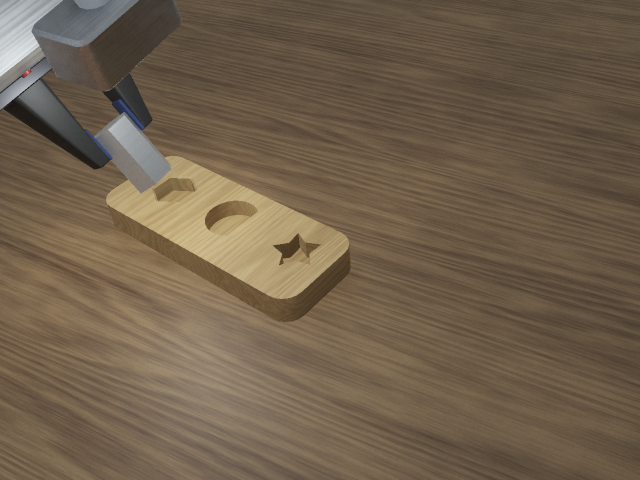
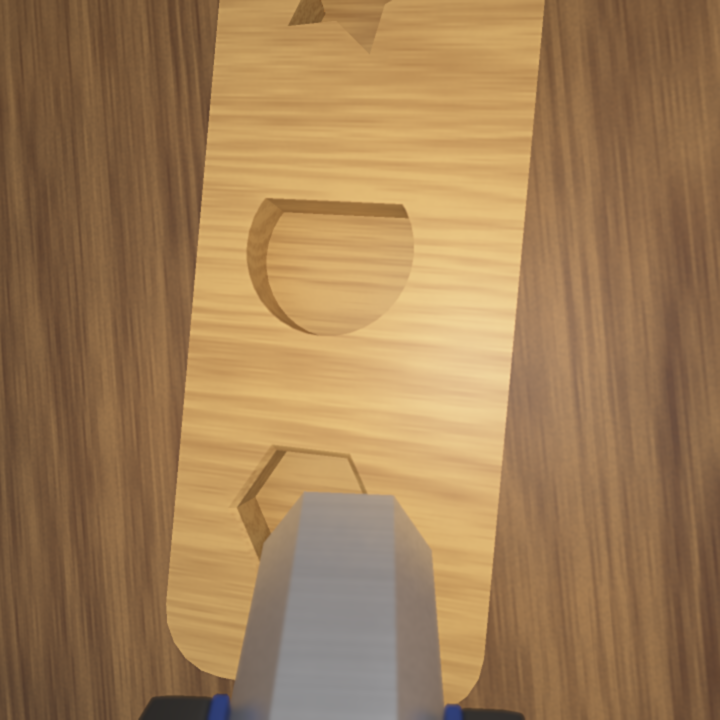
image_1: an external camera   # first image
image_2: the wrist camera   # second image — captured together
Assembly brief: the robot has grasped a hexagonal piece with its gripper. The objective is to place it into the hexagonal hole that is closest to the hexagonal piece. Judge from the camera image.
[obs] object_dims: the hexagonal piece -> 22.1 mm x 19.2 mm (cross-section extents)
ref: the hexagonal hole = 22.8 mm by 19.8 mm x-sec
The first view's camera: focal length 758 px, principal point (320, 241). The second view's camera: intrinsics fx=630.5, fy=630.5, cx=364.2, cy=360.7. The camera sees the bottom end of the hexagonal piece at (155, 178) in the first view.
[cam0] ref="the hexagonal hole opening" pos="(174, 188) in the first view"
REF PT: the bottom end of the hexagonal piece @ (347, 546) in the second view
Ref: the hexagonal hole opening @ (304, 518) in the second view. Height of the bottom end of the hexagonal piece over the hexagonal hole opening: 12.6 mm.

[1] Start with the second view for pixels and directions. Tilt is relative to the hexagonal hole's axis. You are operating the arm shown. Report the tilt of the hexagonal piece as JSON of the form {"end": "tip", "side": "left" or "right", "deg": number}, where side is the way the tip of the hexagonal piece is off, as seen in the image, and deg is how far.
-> {"end": "tip", "side": "left", "deg": 7}
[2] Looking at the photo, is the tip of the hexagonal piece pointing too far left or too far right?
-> It's pointing too far left.
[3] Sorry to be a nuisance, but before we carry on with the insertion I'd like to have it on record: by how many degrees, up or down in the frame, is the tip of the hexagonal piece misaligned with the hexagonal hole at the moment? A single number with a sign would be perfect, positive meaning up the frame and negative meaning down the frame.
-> +33°
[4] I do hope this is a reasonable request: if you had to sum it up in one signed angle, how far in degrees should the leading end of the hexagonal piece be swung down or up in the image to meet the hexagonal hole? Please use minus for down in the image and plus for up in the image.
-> -33°
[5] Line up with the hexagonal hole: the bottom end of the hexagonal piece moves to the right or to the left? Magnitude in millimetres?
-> Left, 9.6 mm
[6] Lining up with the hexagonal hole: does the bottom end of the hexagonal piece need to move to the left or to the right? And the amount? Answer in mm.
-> Left, 9.6 mm
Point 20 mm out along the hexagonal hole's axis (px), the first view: (166, 156)
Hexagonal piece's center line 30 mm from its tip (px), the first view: (114, 131)
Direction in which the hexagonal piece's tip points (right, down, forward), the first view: [0.58, 0.72, 0.38]
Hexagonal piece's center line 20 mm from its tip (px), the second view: (338, 696)
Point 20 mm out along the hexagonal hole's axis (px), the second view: (258, 557)
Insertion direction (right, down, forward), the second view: [0.18, 0.01, 0.98]
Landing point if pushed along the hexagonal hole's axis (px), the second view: (365, 523)
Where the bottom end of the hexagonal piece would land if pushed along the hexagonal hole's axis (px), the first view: (161, 198)
